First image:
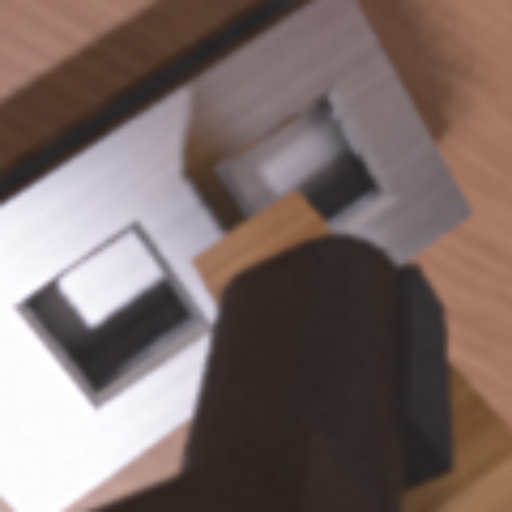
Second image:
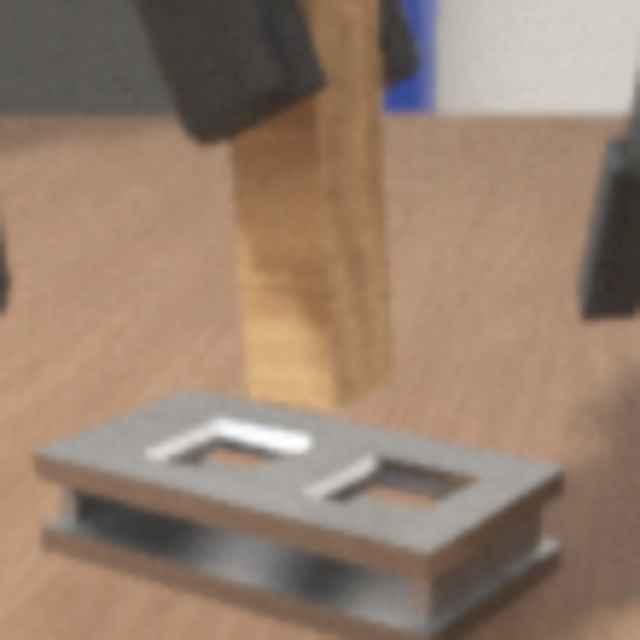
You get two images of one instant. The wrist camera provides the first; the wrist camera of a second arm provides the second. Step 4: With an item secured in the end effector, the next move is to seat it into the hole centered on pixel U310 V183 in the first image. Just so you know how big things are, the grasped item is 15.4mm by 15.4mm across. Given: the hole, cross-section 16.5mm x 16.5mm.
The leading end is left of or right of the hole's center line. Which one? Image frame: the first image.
left
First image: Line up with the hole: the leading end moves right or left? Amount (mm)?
right, 9 mm
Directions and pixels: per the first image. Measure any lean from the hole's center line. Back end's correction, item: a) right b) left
a
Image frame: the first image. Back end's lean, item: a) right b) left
b
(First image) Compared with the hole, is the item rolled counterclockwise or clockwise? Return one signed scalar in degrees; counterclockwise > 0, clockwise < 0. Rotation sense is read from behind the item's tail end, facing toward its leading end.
0
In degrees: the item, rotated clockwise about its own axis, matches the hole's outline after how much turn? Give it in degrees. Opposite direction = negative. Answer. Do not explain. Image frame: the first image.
0
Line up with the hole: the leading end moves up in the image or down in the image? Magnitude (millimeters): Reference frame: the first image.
up, 7 mm
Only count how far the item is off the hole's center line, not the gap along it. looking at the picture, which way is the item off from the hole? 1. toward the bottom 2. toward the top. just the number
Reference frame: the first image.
1
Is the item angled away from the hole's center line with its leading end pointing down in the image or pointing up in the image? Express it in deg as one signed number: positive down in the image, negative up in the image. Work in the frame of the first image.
-2
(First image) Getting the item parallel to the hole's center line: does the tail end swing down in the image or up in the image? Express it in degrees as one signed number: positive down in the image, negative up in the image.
-2
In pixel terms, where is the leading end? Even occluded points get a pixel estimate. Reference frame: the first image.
(273, 270)
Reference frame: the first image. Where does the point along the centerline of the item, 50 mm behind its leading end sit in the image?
(411, 466)
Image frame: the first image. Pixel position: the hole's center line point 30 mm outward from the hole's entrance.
(392, 250)
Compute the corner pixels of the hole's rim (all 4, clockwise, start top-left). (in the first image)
(228, 169), (330, 100), (387, 196), (290, 264)
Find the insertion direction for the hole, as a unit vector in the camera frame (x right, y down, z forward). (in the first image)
[-0.36, -0.28, 0.89]
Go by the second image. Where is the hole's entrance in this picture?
(391, 485)
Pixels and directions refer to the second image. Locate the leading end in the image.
(321, 392)
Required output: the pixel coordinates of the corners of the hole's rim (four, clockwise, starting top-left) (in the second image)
(314, 491), (376, 459), (468, 479), (408, 514)
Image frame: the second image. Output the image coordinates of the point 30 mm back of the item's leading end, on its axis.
(309, 187)
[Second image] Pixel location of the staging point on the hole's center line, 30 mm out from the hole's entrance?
(392, 286)
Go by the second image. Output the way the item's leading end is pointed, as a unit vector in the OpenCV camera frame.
[0.07, 0.92, 0.38]
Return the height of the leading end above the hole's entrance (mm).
13 mm
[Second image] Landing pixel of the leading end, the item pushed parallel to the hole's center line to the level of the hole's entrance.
(323, 473)
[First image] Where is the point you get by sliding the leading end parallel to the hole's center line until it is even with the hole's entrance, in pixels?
(245, 239)
